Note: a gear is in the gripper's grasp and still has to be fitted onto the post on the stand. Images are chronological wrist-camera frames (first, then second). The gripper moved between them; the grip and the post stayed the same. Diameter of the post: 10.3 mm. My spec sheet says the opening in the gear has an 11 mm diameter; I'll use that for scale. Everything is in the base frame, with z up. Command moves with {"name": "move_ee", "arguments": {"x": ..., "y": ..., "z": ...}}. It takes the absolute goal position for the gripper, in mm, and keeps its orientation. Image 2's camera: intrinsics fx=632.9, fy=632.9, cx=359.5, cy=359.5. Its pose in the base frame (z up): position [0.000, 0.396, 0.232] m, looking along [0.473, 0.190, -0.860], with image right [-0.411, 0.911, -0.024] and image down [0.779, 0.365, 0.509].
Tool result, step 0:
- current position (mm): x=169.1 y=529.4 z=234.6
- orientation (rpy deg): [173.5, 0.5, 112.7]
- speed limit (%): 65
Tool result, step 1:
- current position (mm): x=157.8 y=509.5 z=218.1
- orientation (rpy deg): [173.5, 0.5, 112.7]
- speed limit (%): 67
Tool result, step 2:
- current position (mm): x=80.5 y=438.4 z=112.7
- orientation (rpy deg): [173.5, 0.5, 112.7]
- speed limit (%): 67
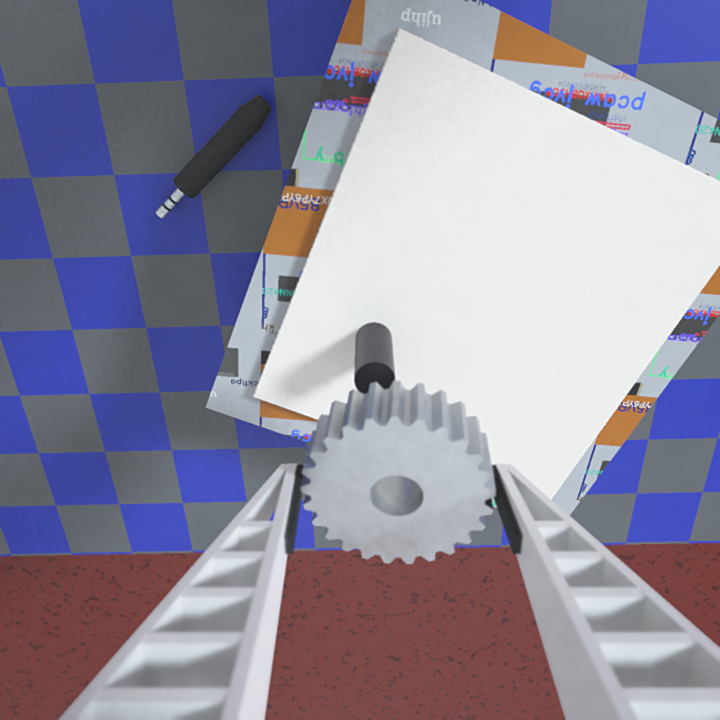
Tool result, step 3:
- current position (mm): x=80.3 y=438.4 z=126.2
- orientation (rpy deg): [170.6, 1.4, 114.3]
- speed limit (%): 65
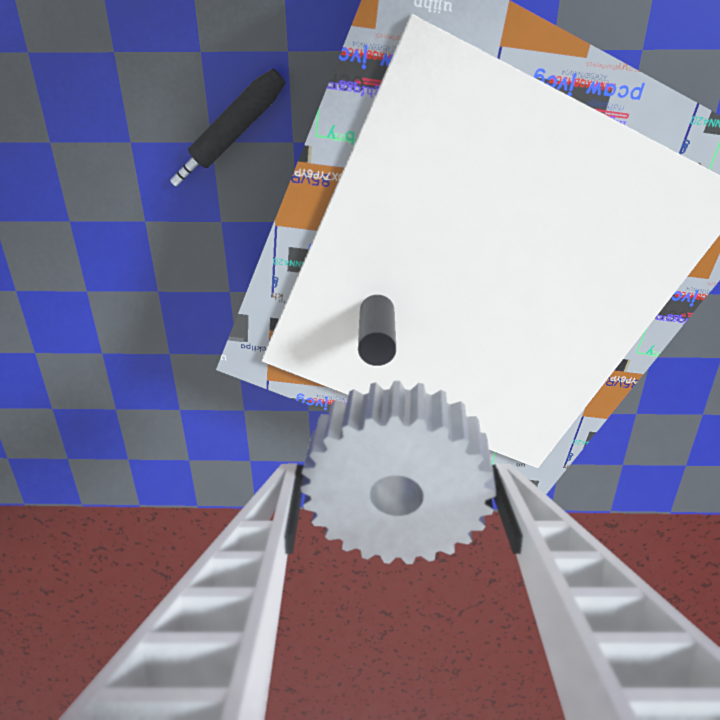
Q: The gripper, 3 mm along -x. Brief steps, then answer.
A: Now at x=80.3 y=438.4 z=126.2
Move by x=-3.0 y=0.0 z=0.0
x: 80.3 - 3.0 = 77.3
y: 438.4 + 0.0 = 438.4
z: 126.2 + 0.0 = 126.2
So: {"name": "move_ee", "arguments": {"x": 77.3, "y": 438.4, "z": 126.2}}

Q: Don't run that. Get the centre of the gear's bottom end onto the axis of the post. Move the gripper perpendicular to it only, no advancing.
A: {"name": "move_ee", "arguments": {"x": 76.5, "y": 431.3, "z": 126.2}}

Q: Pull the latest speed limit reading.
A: 65%
